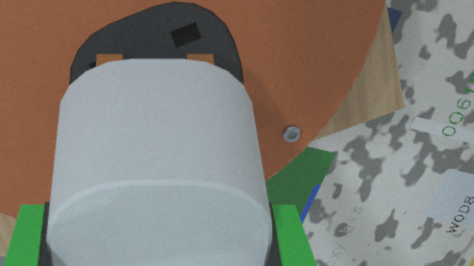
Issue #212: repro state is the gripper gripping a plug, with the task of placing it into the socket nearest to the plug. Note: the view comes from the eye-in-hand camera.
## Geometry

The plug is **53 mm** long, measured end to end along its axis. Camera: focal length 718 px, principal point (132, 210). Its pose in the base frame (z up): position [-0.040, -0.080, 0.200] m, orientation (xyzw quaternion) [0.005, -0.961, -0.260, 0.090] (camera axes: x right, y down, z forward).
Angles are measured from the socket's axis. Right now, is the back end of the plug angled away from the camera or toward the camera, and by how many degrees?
Away from the camera, 14 degrees

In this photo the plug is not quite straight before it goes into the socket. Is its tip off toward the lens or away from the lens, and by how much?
Toward the lens, 14°

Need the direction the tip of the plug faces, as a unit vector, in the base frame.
[-0.14, -0.32, -0.94]

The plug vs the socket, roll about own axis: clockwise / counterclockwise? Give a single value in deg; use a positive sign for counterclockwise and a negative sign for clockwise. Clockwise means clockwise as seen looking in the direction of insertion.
-20

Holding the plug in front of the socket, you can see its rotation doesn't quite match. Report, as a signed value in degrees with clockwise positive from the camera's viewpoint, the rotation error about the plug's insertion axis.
+20 degrees

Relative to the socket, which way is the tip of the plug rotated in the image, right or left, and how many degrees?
Right, 9 degrees

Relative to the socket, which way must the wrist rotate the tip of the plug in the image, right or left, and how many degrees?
Left, 9 degrees

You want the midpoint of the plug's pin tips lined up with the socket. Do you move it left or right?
right

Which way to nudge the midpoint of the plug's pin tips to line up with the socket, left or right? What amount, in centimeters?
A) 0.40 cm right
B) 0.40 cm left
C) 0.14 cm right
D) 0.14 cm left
C

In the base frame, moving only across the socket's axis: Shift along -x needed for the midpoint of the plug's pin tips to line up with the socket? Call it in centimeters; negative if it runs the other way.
0.13

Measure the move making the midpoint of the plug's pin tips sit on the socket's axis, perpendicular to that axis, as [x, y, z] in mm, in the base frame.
[-1.3, -0.4, 0.1]

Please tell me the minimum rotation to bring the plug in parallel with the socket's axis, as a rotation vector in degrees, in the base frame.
[17, -4, -1]

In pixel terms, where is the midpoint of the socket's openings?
(157, 83)

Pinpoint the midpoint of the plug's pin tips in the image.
(153, 90)

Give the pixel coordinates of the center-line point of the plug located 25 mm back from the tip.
(155, 158)

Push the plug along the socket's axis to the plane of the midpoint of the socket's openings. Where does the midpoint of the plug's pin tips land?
(152, 85)
